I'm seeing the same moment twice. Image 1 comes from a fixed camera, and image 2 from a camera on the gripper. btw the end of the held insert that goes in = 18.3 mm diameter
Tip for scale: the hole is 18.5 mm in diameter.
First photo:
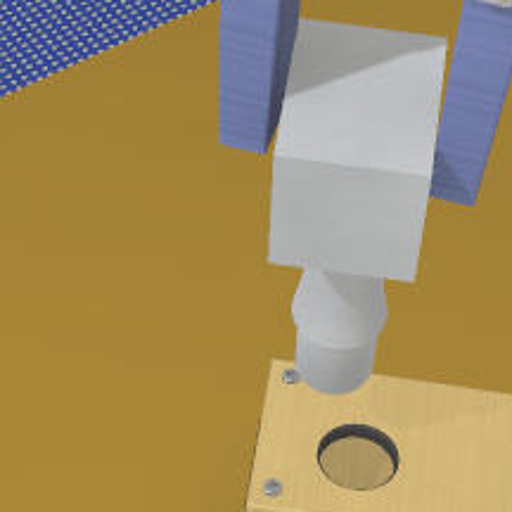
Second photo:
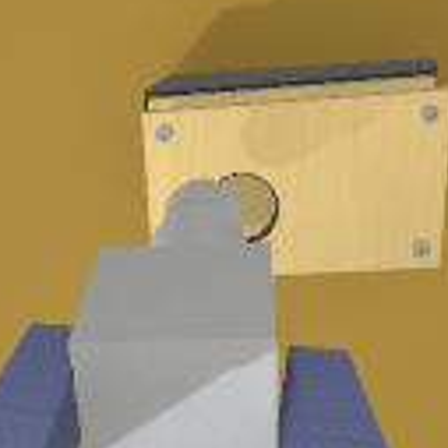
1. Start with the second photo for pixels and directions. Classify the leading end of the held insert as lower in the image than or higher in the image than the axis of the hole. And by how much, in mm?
5.6 mm higher

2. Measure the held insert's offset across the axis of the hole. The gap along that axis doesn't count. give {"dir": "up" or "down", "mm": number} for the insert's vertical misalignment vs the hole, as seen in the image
{"dir": "up", "mm": 5.6}

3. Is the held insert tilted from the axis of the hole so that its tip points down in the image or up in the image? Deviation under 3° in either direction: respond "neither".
up
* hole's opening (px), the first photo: (358, 456)
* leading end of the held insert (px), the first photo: (333, 363)
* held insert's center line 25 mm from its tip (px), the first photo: (340, 301)
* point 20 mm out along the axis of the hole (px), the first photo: (367, 405)
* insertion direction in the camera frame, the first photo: [-0.12, 0.66, 0.74]
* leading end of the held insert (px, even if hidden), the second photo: (203, 214)
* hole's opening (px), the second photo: (240, 210)
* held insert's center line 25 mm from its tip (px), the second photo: (198, 258)
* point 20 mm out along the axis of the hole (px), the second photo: (242, 232)
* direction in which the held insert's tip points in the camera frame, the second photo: [0.14, -0.54, 0.83]
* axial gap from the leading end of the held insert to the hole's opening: 25.4 mm
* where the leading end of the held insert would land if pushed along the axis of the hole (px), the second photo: (205, 188)
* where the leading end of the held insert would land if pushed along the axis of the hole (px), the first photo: (323, 429)
